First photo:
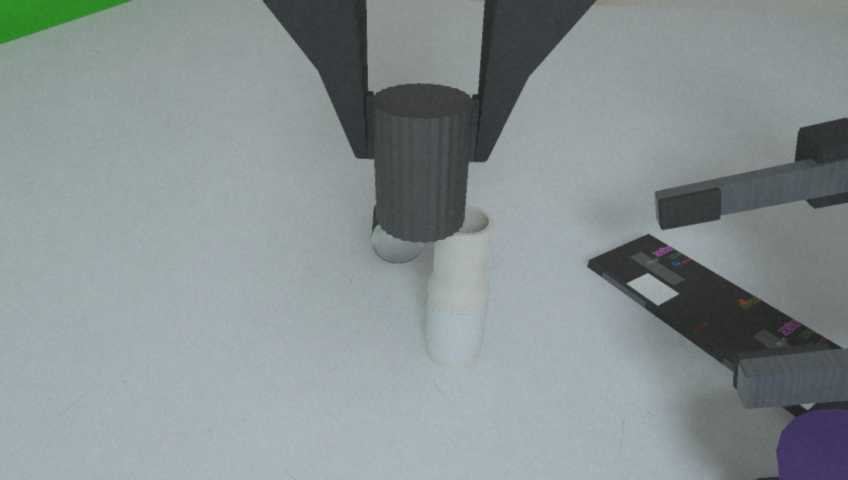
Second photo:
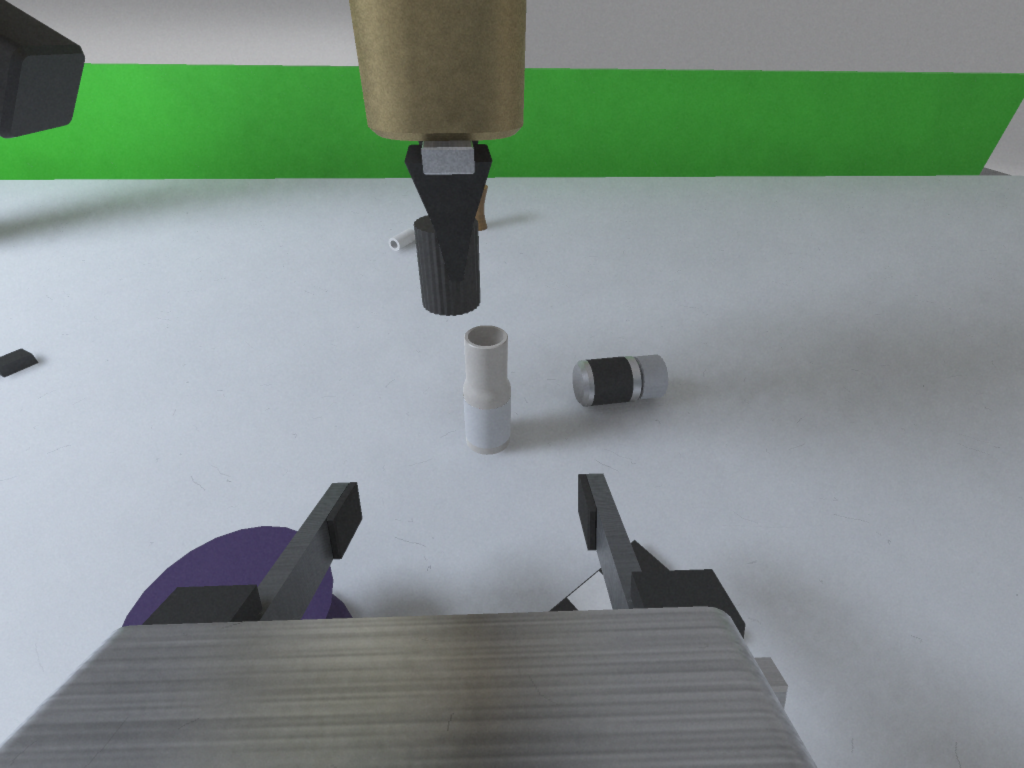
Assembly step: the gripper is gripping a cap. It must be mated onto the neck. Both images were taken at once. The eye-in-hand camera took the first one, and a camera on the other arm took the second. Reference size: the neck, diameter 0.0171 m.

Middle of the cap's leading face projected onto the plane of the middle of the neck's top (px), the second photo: [453, 320]
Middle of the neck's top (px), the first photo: [464, 219]
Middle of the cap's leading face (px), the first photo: [420, 217]
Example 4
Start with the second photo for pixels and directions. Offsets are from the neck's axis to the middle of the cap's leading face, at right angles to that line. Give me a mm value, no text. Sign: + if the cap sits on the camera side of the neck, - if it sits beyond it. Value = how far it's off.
-12.8
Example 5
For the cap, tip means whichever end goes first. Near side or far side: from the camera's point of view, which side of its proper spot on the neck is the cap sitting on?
Far side
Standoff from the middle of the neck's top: 0.85 cm
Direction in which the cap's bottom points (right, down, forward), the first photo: [-0.01, 0.81, 0.58]
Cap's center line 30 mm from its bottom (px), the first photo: [422, 105]
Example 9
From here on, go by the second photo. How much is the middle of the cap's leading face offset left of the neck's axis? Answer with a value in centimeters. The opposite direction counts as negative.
1.27
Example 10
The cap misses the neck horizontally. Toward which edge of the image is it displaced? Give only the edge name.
left
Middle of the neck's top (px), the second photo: [485, 336]
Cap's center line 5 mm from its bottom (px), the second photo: [450, 290]
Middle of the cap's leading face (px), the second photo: [451, 302]
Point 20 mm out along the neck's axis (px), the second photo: [484, 289]
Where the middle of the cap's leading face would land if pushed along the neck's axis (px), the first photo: [420, 243]
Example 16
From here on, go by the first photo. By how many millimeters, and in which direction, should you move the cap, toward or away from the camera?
13.2 mm away from the camera
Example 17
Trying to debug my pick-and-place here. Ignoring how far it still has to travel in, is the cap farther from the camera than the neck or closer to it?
Closer
